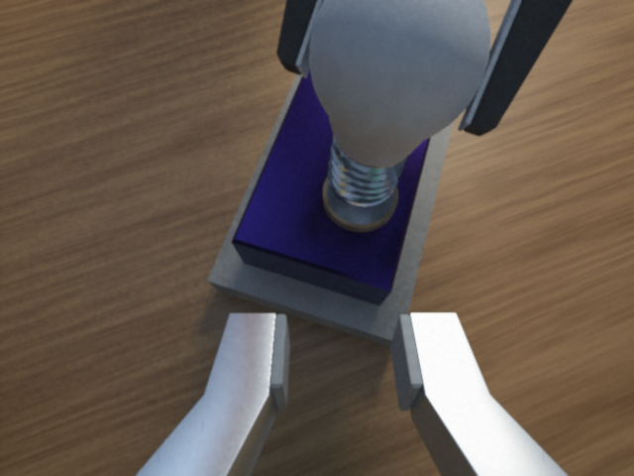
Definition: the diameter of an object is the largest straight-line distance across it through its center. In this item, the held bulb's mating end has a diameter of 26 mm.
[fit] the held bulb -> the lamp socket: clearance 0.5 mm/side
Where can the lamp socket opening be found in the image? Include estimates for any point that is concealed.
(360,192)
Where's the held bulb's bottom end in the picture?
(361,179)
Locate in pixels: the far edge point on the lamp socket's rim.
(367,164)
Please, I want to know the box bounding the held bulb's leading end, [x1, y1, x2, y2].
[330, 154, 392, 206]
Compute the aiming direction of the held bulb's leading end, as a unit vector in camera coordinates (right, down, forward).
[-0.05, 0.43, 0.90]
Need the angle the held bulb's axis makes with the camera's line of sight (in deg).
35°
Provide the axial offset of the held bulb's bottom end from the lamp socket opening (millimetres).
8.7 mm
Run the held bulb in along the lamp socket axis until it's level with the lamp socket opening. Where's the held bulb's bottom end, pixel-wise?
(358,190)
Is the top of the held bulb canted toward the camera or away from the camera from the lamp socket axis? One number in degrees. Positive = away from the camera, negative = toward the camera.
5
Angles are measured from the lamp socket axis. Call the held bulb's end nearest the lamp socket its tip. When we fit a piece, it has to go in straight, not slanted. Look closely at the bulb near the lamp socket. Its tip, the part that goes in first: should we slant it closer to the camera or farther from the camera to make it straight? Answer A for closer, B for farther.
B
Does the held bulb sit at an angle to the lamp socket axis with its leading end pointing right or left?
Left
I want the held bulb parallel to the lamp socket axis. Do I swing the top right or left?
Left
